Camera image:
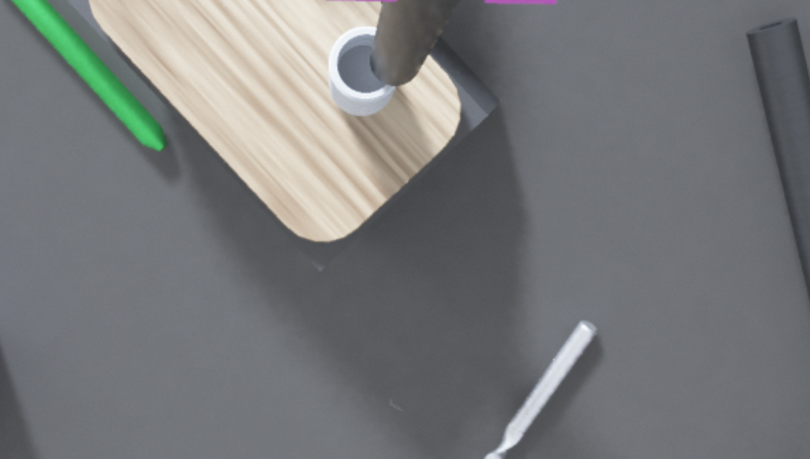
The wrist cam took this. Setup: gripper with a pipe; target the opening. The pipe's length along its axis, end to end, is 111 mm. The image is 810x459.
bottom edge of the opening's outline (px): (365, 93)
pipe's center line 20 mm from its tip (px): (404, 37)
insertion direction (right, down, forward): [0.02, -0.05, 1.00]
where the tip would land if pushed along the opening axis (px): (394, 63)
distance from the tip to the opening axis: 4.7 mm
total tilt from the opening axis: 0.0°
